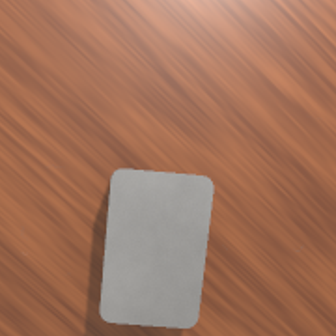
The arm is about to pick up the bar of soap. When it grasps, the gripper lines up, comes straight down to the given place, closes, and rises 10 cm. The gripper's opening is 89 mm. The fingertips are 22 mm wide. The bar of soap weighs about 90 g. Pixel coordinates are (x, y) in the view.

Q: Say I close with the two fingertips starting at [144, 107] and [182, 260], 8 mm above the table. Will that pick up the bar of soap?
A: No.
